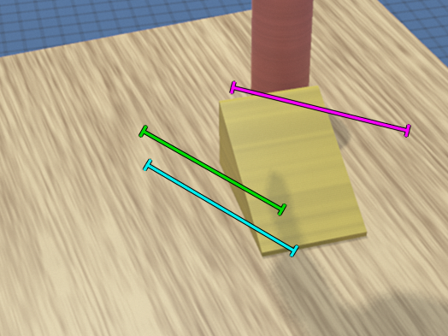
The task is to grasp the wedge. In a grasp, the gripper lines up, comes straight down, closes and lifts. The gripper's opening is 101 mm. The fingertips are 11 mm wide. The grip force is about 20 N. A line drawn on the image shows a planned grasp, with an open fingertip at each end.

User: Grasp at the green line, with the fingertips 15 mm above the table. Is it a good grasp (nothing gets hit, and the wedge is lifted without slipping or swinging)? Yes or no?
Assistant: No
